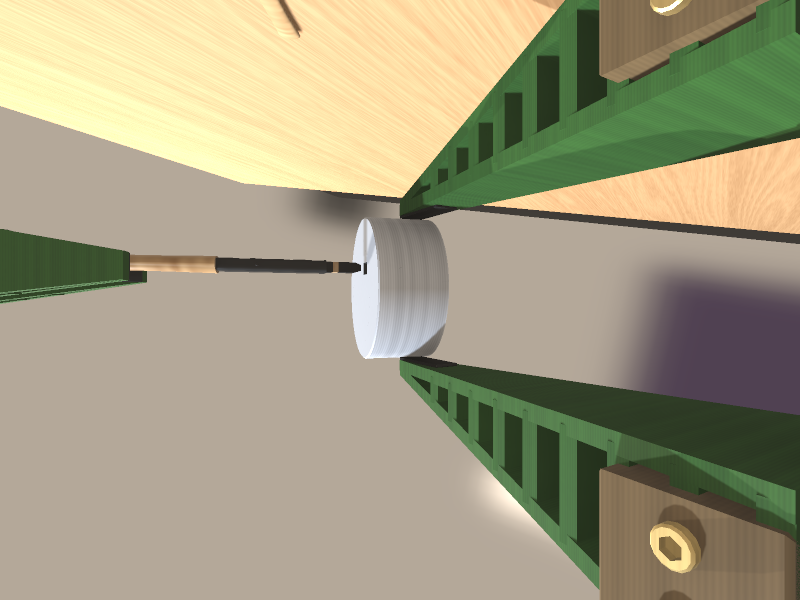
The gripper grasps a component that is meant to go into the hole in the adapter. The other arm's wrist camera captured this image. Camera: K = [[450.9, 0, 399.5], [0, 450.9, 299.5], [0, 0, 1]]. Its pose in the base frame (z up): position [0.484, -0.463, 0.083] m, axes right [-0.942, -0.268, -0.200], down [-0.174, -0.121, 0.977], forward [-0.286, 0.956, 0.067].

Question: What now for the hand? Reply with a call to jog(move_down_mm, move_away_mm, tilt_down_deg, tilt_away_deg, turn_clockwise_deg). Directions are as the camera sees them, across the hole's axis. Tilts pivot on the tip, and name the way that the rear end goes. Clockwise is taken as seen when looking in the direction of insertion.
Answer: jog(0.1, 0.0, 0, 0, 0)

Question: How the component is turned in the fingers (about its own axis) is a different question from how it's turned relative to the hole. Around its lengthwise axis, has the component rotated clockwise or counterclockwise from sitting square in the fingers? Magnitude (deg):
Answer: Hard to tell from this view: somewhere between 20 degrees clockwise and 9 degrees counterclockwise. I'd look again from closer, or from another side.

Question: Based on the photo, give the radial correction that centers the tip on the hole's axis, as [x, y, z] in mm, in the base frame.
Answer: [0.0, 0.0, 0.1]

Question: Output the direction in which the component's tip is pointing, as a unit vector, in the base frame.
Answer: [-0.99, -0.01, -0.17]

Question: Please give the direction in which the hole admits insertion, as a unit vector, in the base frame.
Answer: [-0.98, 0.00, -0.17]

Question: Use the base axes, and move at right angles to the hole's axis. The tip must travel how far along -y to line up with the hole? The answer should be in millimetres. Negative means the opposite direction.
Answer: 0.0
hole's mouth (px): (365, 268)
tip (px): (360, 268)
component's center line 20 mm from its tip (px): (274, 266)
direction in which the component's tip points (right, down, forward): [0.96, 0.01, 0.27]
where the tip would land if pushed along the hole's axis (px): (365, 268)
